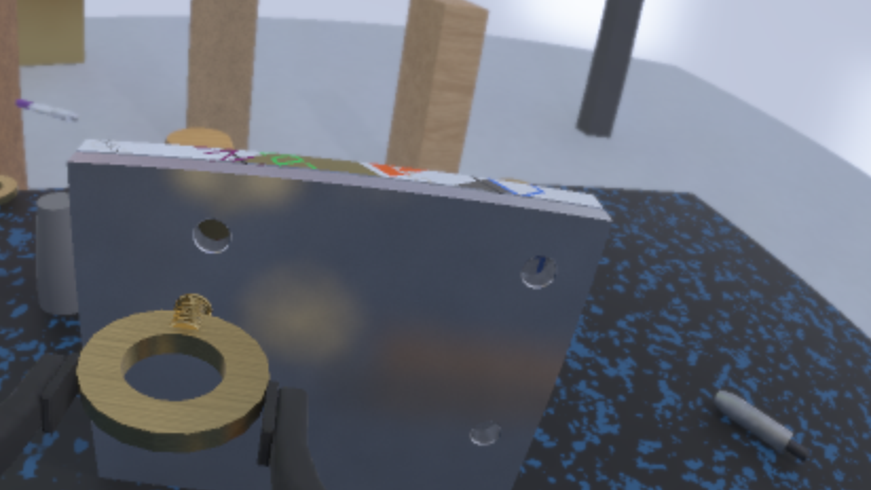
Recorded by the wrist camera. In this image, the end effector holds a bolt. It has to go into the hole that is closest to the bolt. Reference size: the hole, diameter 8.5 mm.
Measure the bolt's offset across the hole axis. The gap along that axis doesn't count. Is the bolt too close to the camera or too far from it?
Too far
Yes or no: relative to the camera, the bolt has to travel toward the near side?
Yes
